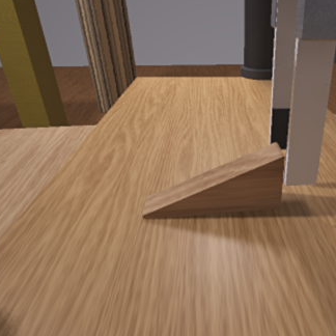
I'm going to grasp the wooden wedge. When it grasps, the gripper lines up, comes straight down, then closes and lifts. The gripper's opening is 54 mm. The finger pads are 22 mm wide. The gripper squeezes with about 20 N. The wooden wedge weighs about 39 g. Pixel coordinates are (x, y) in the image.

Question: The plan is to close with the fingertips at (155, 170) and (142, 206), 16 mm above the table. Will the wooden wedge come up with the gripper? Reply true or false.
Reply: false
